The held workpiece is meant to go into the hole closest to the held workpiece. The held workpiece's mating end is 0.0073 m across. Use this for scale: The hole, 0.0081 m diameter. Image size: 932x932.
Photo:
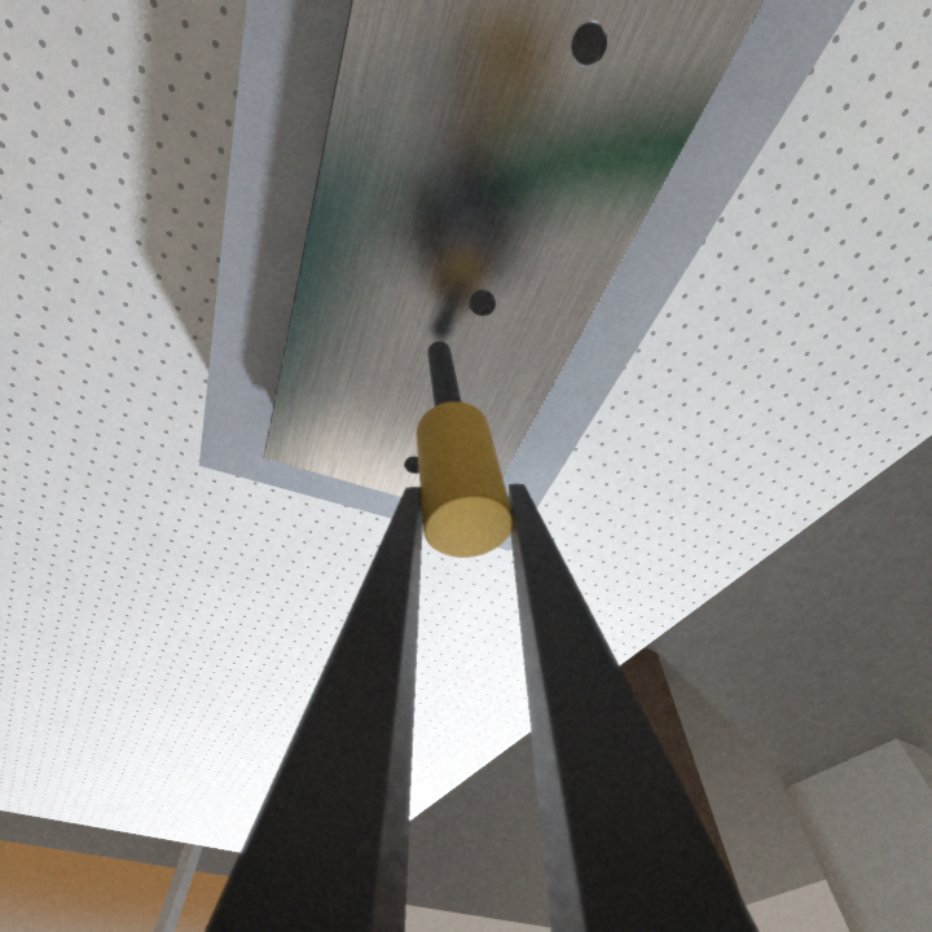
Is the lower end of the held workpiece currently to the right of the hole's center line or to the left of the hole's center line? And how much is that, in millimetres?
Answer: 13.5 mm left
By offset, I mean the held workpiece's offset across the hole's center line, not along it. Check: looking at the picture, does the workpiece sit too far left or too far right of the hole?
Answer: Too far left
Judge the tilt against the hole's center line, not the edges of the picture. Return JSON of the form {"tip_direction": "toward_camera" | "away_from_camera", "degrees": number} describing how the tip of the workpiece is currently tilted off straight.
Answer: {"tip_direction": "toward_camera", "degrees": 2}
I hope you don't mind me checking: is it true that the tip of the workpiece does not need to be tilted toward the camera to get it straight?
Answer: Yes
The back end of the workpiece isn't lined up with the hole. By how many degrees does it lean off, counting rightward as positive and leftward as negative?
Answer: +6°
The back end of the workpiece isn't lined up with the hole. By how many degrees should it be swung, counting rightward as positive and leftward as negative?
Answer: -6°
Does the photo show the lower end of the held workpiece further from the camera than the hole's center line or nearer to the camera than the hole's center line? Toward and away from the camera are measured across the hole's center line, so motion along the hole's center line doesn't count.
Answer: Further
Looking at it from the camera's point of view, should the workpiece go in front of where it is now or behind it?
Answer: front
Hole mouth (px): (482, 303)
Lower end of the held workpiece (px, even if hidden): (438, 350)
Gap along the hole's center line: 8.3 mm
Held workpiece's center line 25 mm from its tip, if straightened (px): (435, 388)
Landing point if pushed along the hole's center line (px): (439, 340)
